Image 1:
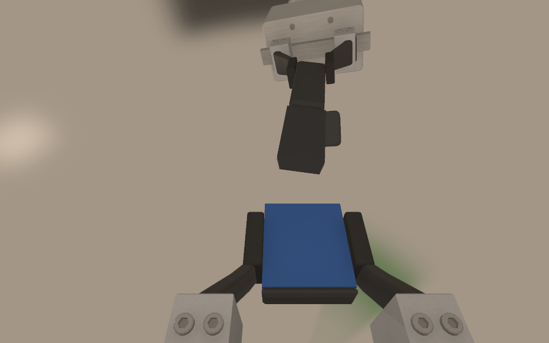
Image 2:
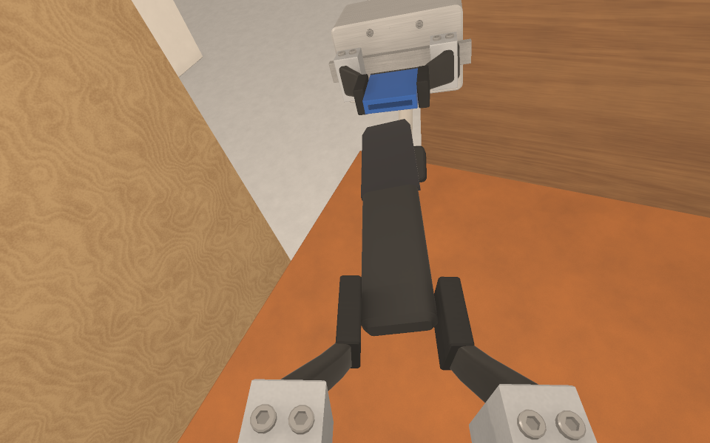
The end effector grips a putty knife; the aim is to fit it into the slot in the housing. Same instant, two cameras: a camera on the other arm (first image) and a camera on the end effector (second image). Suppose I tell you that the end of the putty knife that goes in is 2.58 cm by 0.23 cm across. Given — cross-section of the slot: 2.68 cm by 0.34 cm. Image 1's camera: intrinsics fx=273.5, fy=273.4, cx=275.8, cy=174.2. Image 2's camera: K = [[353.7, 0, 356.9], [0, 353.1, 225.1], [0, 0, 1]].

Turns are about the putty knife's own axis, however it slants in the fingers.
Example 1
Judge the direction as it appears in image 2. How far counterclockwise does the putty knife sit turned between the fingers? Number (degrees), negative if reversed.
15
